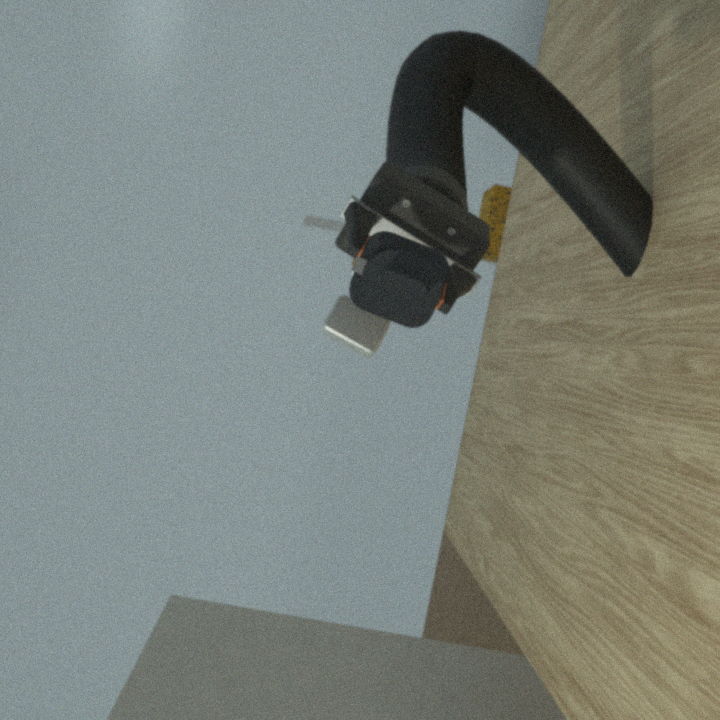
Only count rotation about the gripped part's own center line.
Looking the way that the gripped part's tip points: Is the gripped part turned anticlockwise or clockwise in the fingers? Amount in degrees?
Clockwise, 10°

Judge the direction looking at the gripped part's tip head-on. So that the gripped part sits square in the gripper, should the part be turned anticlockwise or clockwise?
Clockwise

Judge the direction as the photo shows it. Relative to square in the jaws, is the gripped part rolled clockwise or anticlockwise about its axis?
Anticlockwise

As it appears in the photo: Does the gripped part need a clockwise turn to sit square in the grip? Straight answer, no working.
Yes
